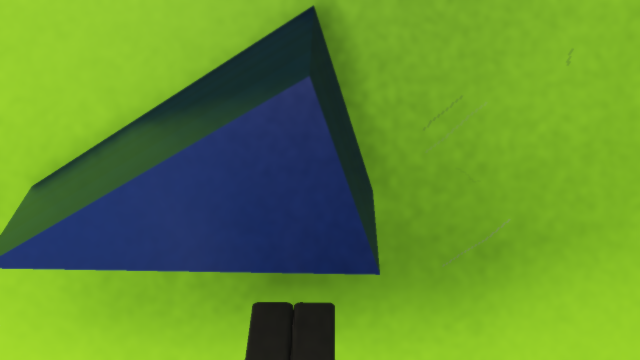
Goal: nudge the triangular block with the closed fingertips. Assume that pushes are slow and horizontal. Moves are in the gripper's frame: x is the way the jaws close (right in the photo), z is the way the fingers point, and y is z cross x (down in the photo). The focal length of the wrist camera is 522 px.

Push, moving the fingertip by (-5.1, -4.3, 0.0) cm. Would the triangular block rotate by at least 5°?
Yes
